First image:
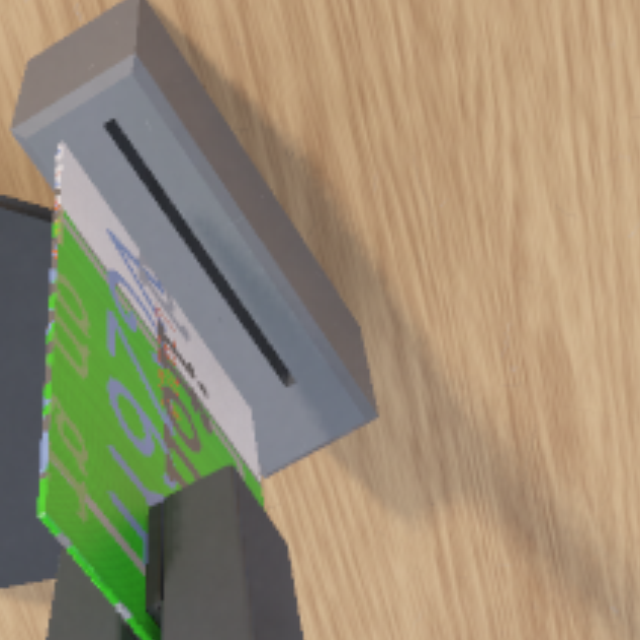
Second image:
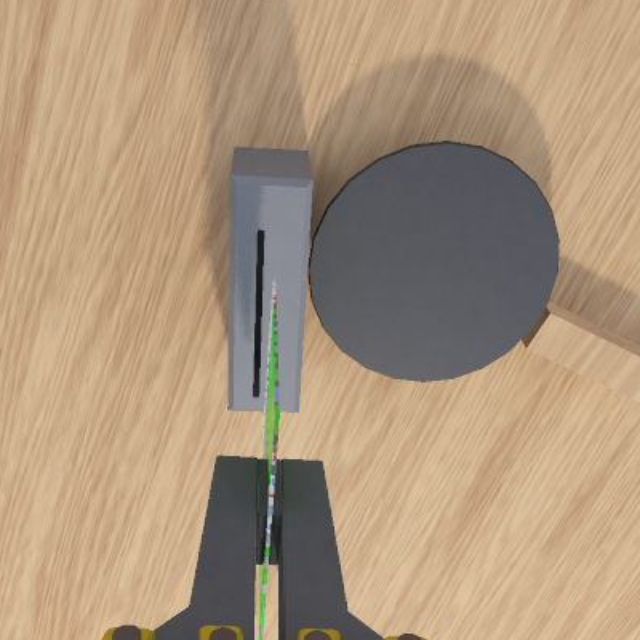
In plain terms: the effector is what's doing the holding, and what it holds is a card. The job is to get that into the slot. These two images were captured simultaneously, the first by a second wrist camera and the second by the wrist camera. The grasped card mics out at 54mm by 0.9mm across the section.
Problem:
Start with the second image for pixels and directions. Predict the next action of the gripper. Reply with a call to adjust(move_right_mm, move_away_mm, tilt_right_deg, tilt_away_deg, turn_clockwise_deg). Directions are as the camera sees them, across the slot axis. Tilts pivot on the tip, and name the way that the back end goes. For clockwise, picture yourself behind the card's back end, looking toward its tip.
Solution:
adjust(-3.2, -7.7, 0, 4, -2)

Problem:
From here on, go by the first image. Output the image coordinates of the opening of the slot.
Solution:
[204, 259]

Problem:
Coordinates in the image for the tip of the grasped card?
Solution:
[159, 284]

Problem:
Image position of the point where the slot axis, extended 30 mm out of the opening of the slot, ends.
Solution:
[207, 347]

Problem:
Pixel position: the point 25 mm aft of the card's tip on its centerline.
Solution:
[165, 374]

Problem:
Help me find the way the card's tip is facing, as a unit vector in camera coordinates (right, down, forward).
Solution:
[-0.09, -0.56, 0.82]

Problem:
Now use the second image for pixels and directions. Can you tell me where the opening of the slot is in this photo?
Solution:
[258, 318]

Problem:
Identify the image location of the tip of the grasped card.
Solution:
[268, 369]

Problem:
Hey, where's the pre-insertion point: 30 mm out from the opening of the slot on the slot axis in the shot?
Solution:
[257, 363]

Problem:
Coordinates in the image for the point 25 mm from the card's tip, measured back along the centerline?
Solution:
[268, 406]

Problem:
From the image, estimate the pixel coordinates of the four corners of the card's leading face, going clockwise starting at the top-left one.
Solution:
[272, 284], [275, 284], [264, 447], [261, 446]

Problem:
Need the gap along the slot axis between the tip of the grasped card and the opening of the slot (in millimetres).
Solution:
18.7

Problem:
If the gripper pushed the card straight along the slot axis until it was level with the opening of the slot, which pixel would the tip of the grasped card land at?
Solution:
[268, 341]

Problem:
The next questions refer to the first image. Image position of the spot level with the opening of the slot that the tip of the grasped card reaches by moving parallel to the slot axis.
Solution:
[161, 232]
